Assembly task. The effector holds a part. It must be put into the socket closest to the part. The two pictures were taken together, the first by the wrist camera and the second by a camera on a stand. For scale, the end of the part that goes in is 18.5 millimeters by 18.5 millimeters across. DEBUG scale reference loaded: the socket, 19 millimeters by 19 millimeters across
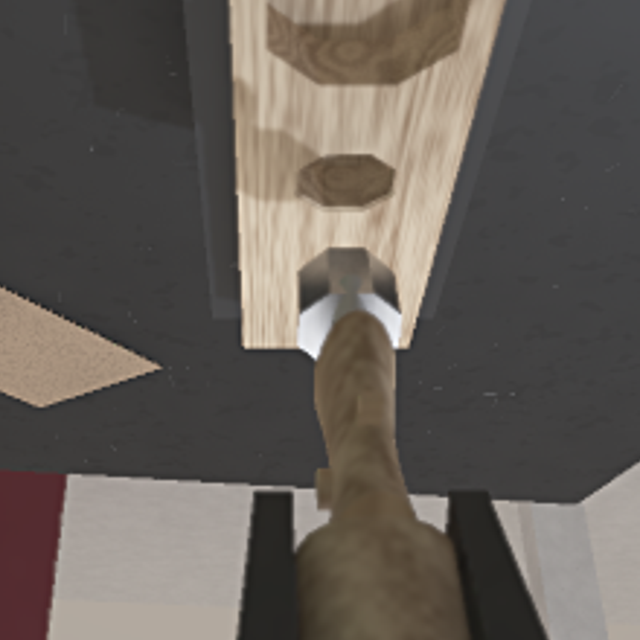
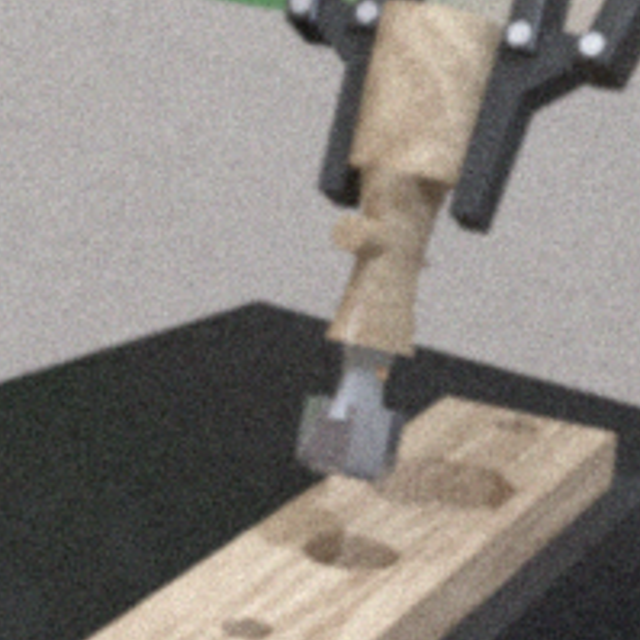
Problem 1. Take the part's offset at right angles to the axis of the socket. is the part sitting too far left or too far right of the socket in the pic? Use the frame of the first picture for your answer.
too far left
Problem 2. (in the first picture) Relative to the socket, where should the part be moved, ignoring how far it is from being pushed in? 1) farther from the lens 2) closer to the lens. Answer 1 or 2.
2
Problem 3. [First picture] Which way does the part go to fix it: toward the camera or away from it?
Toward the camera, 6 mm.
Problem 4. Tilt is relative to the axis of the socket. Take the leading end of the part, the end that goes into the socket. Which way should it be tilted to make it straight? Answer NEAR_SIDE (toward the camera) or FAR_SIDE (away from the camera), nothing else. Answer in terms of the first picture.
NEAR_SIDE
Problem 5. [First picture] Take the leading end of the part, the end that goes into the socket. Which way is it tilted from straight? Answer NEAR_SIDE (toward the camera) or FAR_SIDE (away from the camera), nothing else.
FAR_SIDE
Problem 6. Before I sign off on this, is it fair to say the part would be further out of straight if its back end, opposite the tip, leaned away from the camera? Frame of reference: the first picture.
No
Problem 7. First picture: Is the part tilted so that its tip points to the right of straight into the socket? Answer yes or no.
no
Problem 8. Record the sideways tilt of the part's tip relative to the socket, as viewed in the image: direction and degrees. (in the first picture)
Left, 2.0°
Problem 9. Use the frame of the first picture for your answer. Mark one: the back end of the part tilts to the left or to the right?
right
